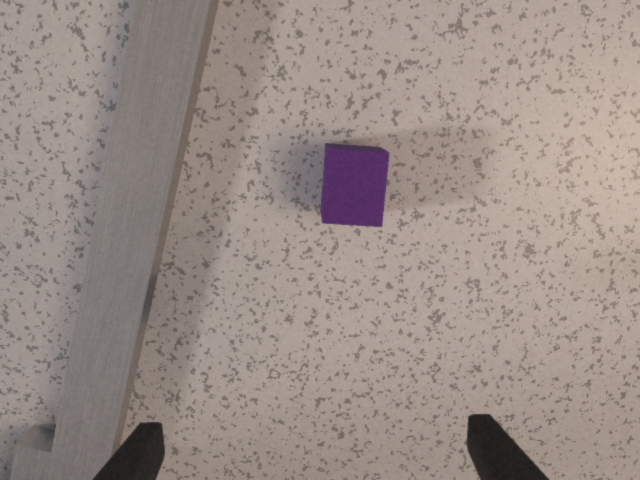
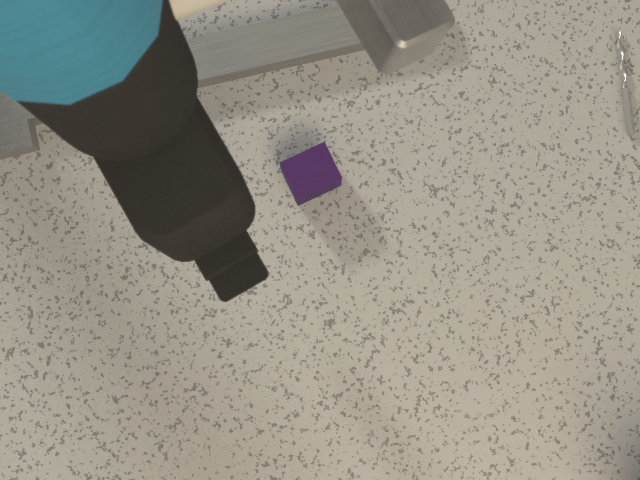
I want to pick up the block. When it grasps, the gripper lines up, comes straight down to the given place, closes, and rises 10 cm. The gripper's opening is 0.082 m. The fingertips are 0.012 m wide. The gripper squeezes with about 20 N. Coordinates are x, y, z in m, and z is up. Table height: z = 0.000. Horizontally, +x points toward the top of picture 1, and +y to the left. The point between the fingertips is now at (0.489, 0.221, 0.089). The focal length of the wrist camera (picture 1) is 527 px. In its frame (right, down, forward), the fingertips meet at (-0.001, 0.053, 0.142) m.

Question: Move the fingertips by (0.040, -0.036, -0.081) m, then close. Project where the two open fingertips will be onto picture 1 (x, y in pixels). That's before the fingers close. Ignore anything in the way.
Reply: (301, 225) and (505, 221)

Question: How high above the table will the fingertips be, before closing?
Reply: 0.008 m

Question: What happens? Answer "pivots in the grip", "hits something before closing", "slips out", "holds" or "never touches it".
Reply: slips out

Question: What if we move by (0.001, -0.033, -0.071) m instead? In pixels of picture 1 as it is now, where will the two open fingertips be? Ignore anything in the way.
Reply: (293, 326) and (497, 321)

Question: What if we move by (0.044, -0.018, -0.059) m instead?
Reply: (249, 228) and (478, 223)
